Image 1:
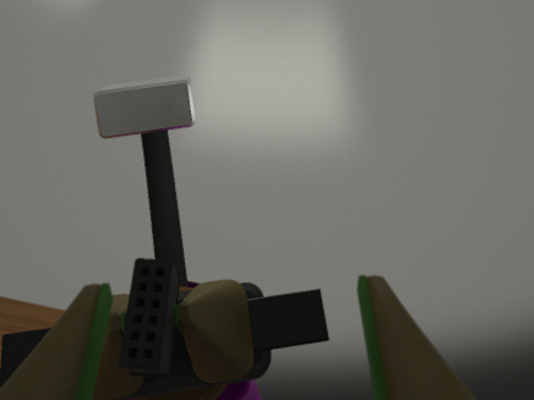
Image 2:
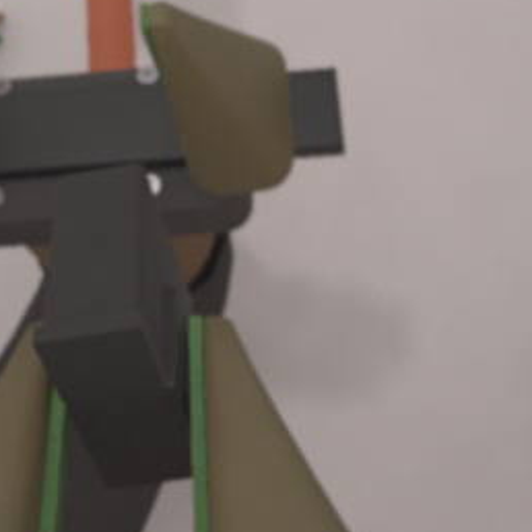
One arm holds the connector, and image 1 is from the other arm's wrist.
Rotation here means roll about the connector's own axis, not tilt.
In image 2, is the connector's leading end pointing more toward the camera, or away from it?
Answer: Away
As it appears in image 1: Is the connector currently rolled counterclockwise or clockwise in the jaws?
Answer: Clockwise
